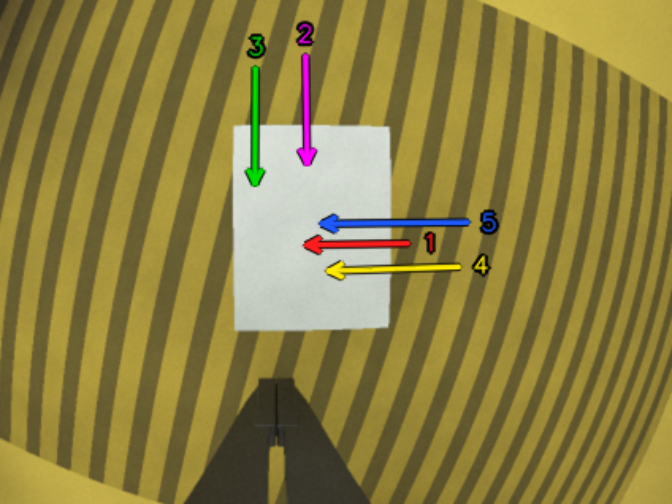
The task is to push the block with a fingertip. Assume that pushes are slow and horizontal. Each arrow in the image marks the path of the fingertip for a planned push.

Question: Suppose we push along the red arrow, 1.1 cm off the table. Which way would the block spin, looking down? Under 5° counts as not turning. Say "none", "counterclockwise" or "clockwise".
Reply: clockwise
